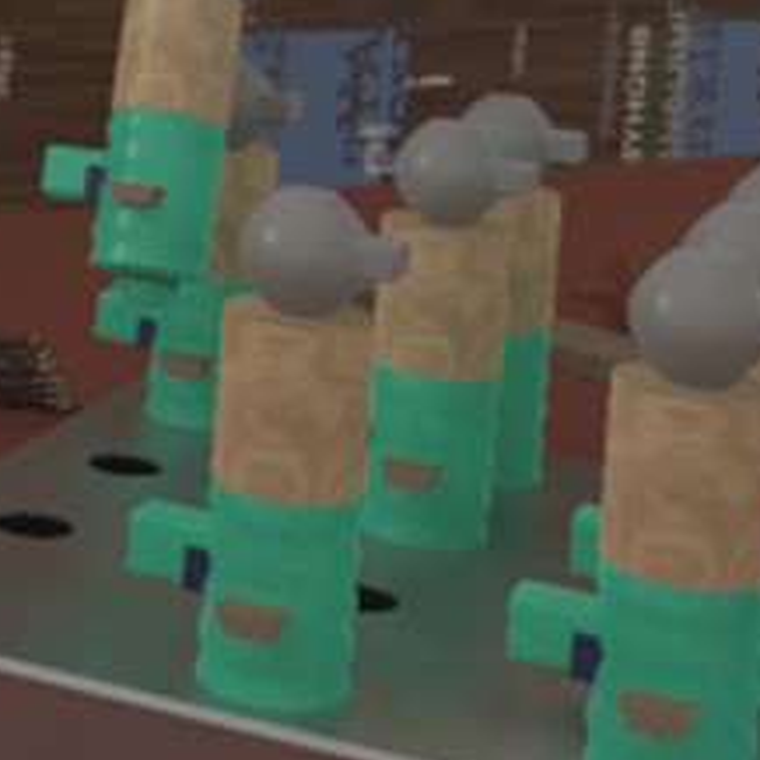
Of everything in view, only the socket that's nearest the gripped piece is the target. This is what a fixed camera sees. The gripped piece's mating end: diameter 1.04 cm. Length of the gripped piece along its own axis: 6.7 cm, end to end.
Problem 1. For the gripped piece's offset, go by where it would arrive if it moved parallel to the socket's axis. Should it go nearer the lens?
Yes
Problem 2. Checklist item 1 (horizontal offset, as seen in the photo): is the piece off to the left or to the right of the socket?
Right
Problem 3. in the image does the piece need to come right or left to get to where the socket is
left
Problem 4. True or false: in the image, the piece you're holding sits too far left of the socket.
False
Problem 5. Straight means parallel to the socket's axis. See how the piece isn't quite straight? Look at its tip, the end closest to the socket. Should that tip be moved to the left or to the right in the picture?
Right
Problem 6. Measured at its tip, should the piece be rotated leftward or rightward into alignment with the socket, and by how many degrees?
Rightward, 3°
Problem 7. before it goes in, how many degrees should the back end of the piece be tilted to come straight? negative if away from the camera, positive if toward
+17°
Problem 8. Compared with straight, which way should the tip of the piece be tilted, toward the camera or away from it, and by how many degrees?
Away from the camera, 17°
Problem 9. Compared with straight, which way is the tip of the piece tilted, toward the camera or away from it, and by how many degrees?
Toward the camera, 17°
